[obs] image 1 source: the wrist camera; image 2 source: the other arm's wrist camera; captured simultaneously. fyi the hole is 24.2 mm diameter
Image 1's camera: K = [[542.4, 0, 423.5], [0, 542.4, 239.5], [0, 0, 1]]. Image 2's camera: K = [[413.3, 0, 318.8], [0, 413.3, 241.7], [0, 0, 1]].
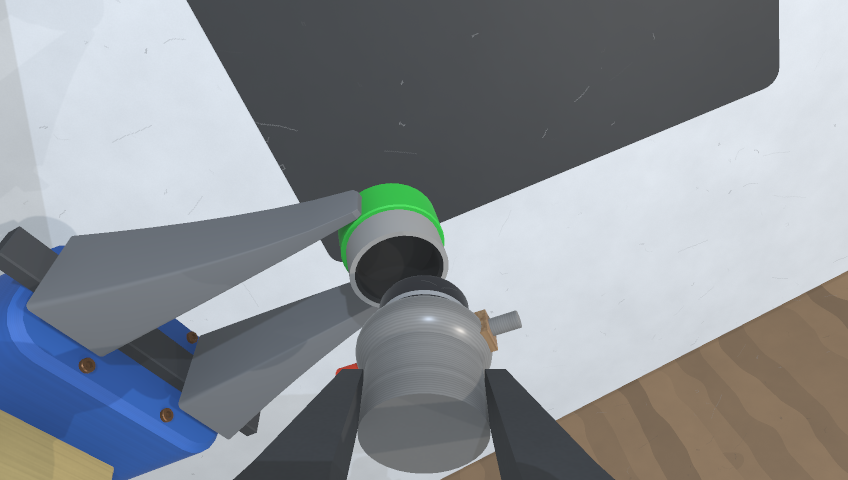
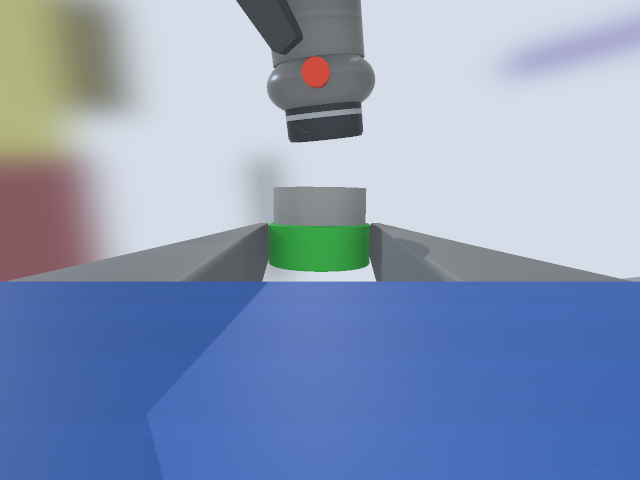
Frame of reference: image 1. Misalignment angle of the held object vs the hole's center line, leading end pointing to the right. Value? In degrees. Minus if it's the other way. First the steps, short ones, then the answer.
Leading end at [423, 307]
30 mm back along its center line: [423, 399]
If it were straight, that would be at [451, 398]
The difference has a component of 26.3 px to the left
At about 4.45 px/mm, that's 26.3 / 4.45 = 5.9 mm
Its tail end leans asin(5.9 / 30) = 11° that way, so its leading end points to the right
=> 11
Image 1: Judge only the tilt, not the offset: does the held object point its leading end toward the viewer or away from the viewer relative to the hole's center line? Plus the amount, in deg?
away, 3°
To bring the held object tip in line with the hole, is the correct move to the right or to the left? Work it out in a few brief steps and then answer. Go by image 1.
Leading end at [423, 307], hole at [399, 272]
Gap along the axis ≈ 15.8 mm
Pushed straight in, it lands at [412, 270]
Its miss has a component of 12.9 px to the right
Scale that way ≈ 3.43 px/mm
Offset = 12.9 / 3.43 = 3.8 mm
=> left
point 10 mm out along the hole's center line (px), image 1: [406, 295]
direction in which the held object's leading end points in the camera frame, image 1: [0.00, -0.58, 0.81]
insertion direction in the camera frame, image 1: [-0.20, -0.59, 0.78]
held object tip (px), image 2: [326, 138]
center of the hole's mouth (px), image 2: [319, 188]
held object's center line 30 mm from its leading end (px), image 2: [316, 36]
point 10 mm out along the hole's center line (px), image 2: [320, 156]
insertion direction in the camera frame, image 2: [-0.01, 0.99, 0.10]
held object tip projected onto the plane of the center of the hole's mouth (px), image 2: [325, 188]
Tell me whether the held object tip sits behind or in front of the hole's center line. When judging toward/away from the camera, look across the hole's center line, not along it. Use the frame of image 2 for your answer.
behind
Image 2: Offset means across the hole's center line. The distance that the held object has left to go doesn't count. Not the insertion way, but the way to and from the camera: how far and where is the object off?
3.4 mm too far from the camera
